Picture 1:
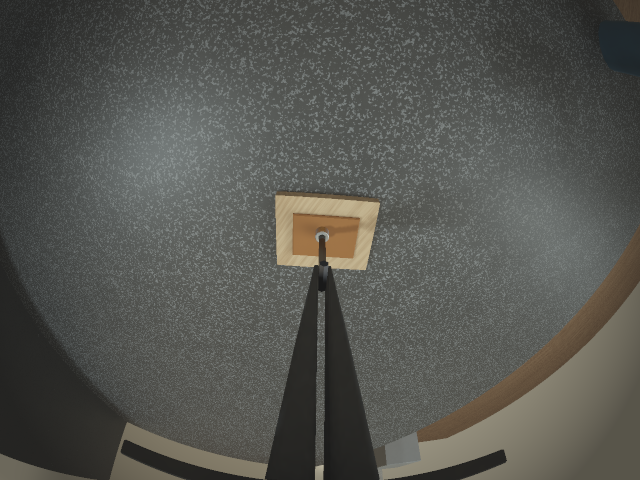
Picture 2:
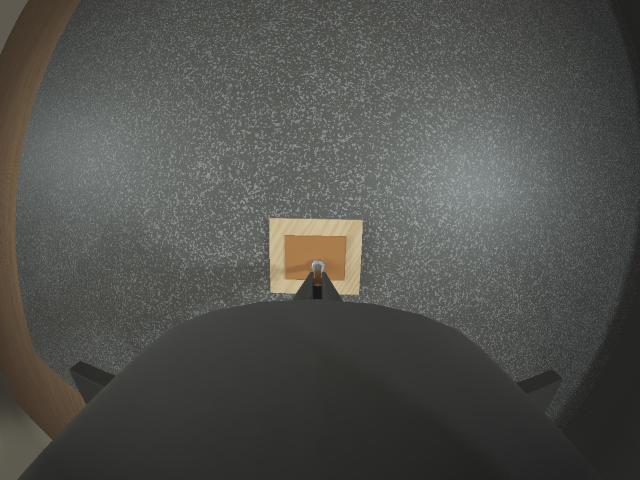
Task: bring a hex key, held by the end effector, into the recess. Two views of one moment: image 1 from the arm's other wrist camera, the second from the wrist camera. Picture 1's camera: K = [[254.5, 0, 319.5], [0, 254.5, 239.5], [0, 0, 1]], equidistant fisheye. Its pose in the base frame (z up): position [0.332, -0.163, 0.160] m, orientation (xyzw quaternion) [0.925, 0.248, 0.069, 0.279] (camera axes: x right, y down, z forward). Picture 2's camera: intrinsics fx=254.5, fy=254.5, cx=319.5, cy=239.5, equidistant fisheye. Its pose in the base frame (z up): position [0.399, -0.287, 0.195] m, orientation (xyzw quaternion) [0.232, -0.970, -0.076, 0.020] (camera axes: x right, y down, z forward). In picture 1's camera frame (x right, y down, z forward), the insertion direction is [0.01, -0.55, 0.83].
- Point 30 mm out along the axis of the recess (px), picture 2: (317, 279)
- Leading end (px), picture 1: (322, 240)
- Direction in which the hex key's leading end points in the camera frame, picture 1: [0.01, -0.55, 0.83]
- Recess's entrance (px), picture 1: (322, 237)
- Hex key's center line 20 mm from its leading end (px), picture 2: (317, 276)
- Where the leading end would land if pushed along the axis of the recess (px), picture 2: (317, 267)
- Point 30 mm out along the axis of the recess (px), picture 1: (321, 266)

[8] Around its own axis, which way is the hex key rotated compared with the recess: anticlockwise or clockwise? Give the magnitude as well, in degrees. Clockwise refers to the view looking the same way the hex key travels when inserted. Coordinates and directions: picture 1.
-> Hard to tell from this view: probably between 25 deg clockwise and 11 deg anticlockwise. A closer look or another angle would help.

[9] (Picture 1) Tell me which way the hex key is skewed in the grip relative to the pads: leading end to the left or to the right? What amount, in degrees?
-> 0 deg

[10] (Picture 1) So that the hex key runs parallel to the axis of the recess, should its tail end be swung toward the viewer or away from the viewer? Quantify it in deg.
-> 0 deg
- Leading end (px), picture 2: (317, 268)
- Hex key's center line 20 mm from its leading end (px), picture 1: (322, 259)
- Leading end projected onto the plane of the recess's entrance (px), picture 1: (322, 237)
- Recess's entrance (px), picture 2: (318, 267)
